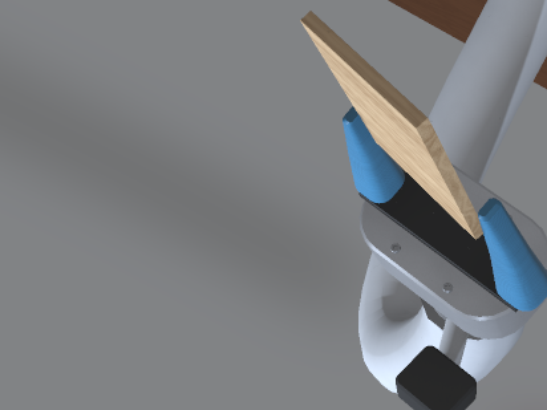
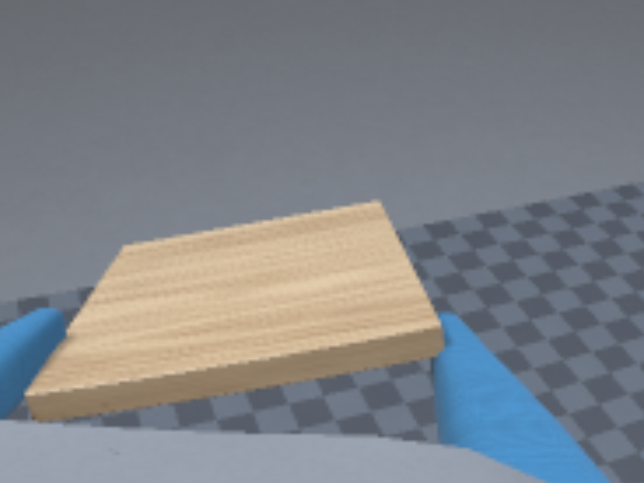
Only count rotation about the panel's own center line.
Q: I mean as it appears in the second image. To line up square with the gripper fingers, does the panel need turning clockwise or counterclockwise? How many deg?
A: clockwise, 9°
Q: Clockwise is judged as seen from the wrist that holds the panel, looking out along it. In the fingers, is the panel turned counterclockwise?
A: yes
